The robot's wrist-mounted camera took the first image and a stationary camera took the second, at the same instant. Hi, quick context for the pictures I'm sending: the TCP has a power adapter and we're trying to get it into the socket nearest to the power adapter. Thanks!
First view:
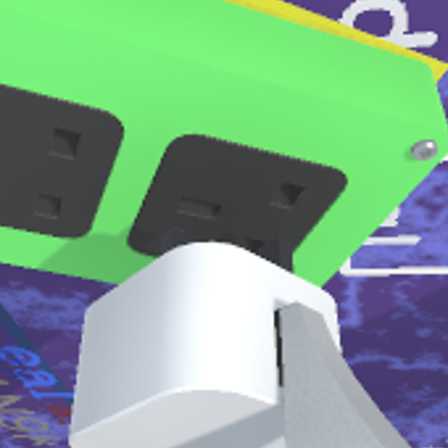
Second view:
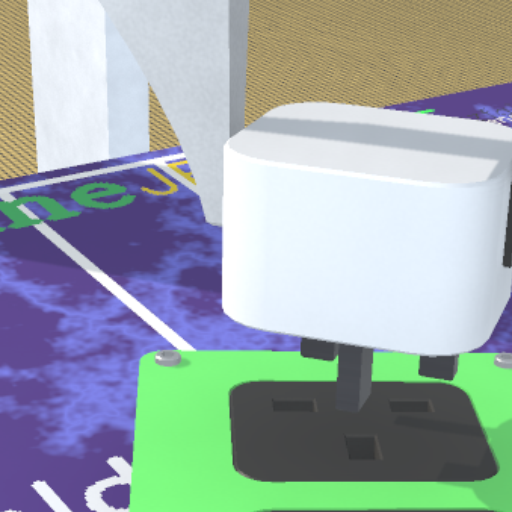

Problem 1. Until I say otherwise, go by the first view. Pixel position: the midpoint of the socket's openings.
x=230, y=215
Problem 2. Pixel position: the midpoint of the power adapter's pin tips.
x=208, y=248
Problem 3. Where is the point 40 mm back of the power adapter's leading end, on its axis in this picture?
x=206, y=426
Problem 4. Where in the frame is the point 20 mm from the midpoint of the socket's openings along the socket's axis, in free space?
x=231, y=289
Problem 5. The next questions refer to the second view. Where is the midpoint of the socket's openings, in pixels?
x=358, y=427
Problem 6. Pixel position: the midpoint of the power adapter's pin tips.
x=364, y=386
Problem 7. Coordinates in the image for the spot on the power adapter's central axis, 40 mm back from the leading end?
x=378, y=160
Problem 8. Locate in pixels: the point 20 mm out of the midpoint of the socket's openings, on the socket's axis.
x=365, y=324
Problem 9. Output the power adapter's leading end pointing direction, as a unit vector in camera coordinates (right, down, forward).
[-0.05, 0.89, 0.46]
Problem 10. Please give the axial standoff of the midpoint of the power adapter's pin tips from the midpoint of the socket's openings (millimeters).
11 mm
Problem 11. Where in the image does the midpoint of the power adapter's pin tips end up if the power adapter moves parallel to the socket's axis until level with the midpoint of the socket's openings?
x=361, y=440
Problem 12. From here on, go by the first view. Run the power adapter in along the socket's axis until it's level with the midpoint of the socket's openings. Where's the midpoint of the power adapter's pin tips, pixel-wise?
x=208, y=210
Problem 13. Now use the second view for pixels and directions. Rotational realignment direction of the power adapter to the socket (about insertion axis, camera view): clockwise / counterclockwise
counterclockwise
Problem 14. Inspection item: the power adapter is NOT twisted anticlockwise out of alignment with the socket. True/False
True
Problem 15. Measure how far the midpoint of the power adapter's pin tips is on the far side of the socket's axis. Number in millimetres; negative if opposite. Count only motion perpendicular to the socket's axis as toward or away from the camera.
-5
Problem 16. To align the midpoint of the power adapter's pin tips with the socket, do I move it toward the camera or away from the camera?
Away
